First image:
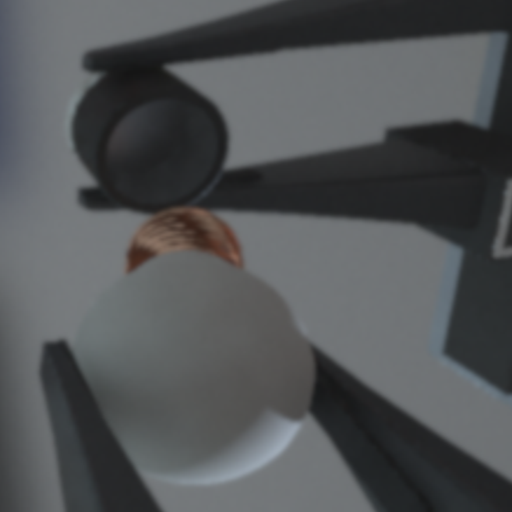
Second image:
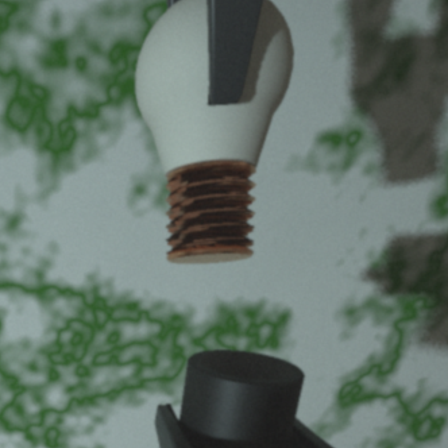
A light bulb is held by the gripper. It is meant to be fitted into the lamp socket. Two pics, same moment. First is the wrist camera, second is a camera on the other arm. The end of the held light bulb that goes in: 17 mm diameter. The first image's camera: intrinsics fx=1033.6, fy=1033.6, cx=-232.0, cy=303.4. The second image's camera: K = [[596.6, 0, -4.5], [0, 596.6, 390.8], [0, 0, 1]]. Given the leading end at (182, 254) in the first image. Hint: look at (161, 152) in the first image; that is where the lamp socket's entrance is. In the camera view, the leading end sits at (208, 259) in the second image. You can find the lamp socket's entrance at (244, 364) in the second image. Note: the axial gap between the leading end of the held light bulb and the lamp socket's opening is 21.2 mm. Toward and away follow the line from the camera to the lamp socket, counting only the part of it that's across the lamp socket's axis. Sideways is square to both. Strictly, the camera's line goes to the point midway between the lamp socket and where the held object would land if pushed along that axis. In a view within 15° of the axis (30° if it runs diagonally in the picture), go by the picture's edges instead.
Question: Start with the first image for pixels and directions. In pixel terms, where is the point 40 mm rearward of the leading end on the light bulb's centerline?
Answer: (188, 389)

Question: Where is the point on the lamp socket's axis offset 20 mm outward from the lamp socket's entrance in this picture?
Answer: (199, 190)

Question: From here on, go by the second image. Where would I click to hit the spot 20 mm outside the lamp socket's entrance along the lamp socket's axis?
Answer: (262, 268)

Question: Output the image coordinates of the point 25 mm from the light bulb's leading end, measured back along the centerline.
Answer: (210, 129)

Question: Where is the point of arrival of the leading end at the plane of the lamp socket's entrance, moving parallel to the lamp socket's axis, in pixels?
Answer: (193, 360)

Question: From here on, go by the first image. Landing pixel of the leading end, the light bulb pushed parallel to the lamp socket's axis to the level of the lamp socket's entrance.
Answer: (145, 208)

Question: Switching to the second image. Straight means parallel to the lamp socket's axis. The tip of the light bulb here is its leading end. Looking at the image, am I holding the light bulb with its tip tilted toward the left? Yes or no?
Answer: No

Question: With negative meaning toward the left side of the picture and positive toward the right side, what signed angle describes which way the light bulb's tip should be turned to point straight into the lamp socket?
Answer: -8°

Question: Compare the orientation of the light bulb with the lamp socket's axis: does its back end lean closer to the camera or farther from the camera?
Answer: farther

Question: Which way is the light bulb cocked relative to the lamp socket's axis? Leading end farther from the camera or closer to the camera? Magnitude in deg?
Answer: closer, 14 deg

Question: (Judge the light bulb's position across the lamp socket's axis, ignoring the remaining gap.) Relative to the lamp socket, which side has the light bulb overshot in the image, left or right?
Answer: Left

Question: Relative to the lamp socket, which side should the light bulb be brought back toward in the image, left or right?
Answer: Right

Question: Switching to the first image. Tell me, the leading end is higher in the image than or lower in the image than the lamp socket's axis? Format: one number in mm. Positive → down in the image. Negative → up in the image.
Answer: +10
